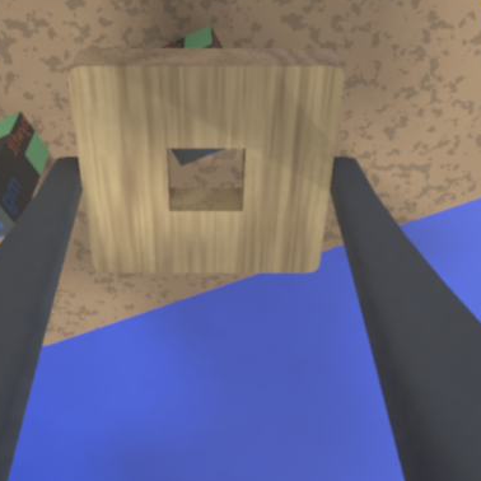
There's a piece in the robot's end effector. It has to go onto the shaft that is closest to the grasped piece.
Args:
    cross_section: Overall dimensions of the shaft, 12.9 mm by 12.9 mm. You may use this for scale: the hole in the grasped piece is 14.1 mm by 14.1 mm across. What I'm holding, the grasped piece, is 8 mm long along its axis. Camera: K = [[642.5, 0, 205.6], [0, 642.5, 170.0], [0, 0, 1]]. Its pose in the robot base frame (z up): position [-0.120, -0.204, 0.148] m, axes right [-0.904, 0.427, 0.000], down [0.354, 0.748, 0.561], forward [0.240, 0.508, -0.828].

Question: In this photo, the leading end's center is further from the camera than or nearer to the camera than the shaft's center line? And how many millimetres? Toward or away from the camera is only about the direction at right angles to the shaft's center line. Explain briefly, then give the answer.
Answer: Leading end at (206, 158), shaft at (196, 129)
Gap along the axis ≈ 1.9 mm
Pushed straight on, it lands at (206, 152)
Its miss has a component of 23.7 px further from the camera
Scale that way ≈ 4.42 px/mm
Offset = 23.7 / 4.42 = 5.4 mm
=> 5.4 mm further

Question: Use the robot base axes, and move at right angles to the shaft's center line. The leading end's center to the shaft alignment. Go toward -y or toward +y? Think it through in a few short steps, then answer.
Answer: Move to the right ≈ -2.0 mm, along [-0.90, 0.44, 0.00]
Move further from the camera ≈ -5.4 mm, along [0.44, 0.90, 0.00]
y: -2.0 × 0.44 + -5.4 × 0.9 = -5.7 mm
=> -y

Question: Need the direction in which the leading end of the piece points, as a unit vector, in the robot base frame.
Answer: [0.00, 0.00, -1.00]

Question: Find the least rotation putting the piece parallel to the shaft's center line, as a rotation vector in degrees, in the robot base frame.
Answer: [0, 0, 0]

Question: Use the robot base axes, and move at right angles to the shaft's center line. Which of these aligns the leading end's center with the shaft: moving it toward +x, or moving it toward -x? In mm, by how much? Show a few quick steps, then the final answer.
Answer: Move to the right ≈ -2.0 mm, along [-0.90, 0.44, 0.00]
Move further from the camera ≈ -5.4 mm, along [0.44, 0.90, 0.00]
x: -2.0 × -0.9 + -5.4 × 0.44 = -0.6 mm
=> 0.6 mm -x

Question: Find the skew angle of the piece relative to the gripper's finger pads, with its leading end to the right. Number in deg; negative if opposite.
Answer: 0

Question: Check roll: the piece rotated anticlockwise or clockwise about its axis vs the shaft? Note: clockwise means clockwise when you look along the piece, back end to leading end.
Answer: clockwise

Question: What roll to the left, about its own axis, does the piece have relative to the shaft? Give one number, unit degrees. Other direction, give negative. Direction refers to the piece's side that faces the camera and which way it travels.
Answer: -25

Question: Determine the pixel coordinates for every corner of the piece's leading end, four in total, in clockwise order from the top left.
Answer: (74, 47), (338, 47), (313, 248), (98, 248)

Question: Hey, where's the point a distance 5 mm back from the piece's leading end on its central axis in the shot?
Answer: (206, 172)

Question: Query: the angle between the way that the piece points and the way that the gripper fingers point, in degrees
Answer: 0

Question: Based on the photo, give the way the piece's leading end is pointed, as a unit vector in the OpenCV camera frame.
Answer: [0.00, -0.56, 0.83]
